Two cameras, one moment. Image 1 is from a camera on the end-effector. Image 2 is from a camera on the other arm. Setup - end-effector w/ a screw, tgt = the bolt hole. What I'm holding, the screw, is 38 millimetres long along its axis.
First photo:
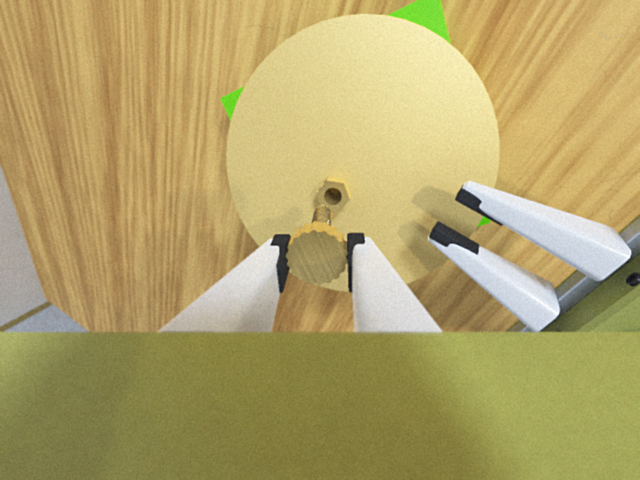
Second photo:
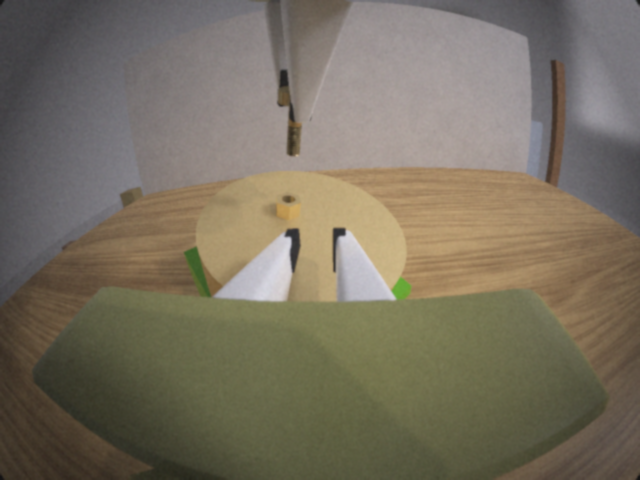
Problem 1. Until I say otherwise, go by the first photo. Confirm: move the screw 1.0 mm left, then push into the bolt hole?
No. That move goes the wrong way. Tilt the screw's back end 4° left and 5° up in the image, pivoting on its tip. Shift the screw 1.0 mm right. Then push it straight in.
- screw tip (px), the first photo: (323, 214)
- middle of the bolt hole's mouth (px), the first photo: (332, 196)
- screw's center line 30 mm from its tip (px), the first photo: (318, 247)
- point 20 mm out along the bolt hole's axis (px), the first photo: (328, 207)
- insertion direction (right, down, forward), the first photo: [0.12, -0.38, 0.92]
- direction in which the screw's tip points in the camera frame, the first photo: [0.05, -0.46, 0.89]
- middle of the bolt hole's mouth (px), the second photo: (288, 199)
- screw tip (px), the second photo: (293, 153)
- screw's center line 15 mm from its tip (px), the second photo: (294, 129)
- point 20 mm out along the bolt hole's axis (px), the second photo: (291, 171)
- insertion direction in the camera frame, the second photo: [-0.16, 0.73, 0.67]
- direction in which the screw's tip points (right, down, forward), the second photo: [-0.11, 0.66, 0.74]
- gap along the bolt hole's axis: 31.1 mm
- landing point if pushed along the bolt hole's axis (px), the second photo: (288, 198)
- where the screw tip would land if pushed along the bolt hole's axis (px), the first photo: (330, 196)
